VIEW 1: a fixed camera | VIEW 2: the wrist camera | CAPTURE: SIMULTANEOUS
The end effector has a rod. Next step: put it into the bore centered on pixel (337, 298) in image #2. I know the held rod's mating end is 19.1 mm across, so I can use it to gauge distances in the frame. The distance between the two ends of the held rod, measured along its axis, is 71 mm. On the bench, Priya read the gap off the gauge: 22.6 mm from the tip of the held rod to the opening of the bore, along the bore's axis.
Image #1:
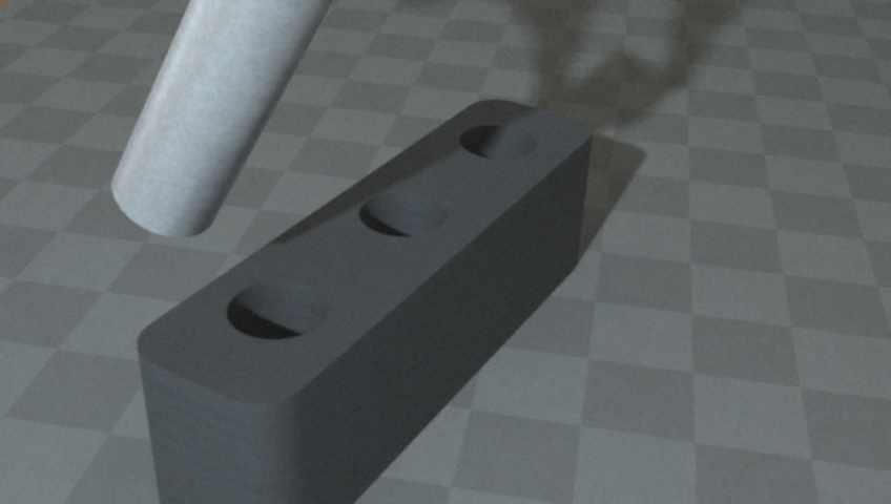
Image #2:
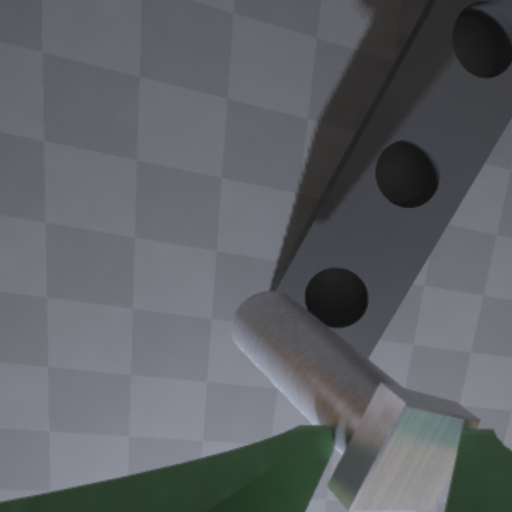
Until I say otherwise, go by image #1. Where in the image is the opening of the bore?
(278, 309)
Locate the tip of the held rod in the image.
(161, 204)
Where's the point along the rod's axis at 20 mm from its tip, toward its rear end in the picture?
(200, 126)
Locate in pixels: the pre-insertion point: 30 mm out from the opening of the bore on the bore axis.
(270, 170)
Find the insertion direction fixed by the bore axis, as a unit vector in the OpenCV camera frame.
[-0.03, 0.85, 0.53]
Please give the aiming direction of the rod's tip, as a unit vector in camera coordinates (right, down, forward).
[-0.48, 0.64, 0.60]
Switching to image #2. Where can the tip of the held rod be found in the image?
(264, 321)
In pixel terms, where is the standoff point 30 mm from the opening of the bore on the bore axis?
(340, 325)
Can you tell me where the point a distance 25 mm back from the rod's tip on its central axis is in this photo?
(308, 361)
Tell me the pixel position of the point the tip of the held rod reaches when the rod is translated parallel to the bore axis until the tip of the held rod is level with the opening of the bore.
(270, 300)
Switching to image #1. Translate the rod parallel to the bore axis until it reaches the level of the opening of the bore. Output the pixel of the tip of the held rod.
(174, 307)
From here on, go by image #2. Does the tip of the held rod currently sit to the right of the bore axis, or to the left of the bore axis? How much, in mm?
20 mm left
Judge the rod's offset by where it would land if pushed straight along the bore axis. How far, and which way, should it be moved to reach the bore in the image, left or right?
20 mm right
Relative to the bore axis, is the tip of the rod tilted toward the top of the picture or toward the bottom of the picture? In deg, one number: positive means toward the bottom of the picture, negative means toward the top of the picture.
-11
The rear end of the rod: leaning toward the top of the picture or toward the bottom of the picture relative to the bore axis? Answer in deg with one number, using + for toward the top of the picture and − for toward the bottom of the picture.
-11
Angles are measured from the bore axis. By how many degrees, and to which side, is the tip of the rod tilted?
26° to the left
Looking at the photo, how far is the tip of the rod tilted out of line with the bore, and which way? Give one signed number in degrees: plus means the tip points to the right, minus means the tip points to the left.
-26°
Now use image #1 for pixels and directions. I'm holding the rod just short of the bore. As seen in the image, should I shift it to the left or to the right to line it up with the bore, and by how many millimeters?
To the right, 19 mm
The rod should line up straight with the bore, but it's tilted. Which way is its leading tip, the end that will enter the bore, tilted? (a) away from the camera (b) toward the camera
a
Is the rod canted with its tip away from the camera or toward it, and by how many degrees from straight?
Tip away from the camera, 17°
